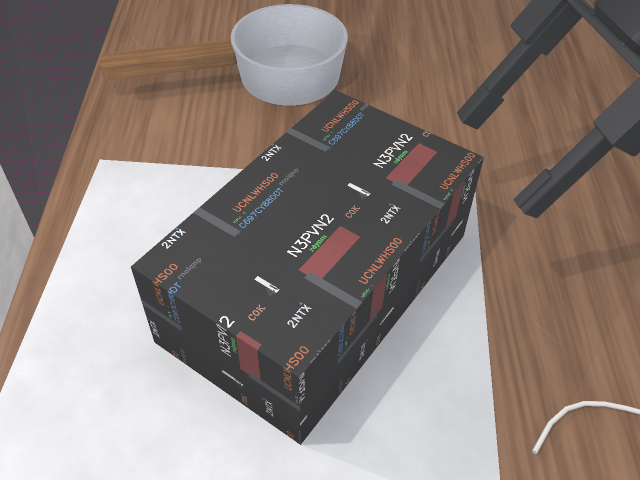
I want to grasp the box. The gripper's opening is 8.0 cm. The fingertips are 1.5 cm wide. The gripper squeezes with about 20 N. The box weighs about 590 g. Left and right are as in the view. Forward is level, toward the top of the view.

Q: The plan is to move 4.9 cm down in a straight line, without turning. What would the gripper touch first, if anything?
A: Nothing
